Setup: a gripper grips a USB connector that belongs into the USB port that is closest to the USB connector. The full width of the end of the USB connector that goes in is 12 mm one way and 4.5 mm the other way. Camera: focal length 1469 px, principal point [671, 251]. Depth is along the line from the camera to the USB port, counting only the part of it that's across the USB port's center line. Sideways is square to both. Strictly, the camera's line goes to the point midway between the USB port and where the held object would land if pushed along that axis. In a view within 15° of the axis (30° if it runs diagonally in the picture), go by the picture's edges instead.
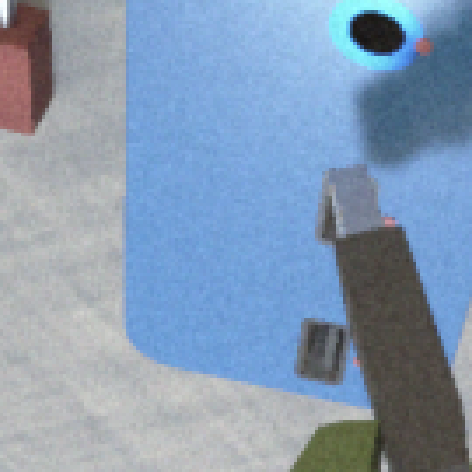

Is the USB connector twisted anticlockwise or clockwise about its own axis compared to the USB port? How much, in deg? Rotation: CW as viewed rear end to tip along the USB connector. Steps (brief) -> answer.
Across its tip, its midline runs from [332, 205] to [370, 197]
Matched to the USB port, that would run from [332, 202] to [370, 200]
So it's rolled about 13° anticlockwise
Final answer: 13° anticlockwise

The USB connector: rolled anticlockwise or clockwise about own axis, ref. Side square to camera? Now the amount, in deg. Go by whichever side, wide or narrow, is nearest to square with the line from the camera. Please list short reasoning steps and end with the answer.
Across its tip, its midline runs from [332, 205] to [370, 197]
Square to the camera, that would run from [333, 207] to [370, 196]
So it's rolled about 5° clockwise
Final answer: 5° clockwise

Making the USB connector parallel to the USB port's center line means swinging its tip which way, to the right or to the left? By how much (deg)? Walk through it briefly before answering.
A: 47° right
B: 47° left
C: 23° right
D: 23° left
Tip at [351, 201]
30 mm back along its center line: [410, 394]
If it were straight, that would be at [291, 403]
The difference has a component of 111.0 px to the right
At about 9.59 px/mm, that's 111.0 / 9.59 = 11.6 mm
Its rear end leans asin(11.6 / 30) = 23° that way, so its tip points to the left
Final answer: C

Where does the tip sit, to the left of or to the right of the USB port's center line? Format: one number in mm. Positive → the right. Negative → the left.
0.3

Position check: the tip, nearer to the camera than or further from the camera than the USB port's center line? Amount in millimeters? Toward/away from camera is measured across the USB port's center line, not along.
10.6 mm nearer
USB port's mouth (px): [346, 211]
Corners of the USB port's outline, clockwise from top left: [331, 173], [372, 182], [360, 247], [321, 238]
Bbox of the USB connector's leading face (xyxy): [326, 161, 375, 240]
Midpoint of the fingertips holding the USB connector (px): [429, 433]
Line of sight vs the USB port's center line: 48°
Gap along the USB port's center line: 7.8 mm
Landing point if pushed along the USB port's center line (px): [364, 156]
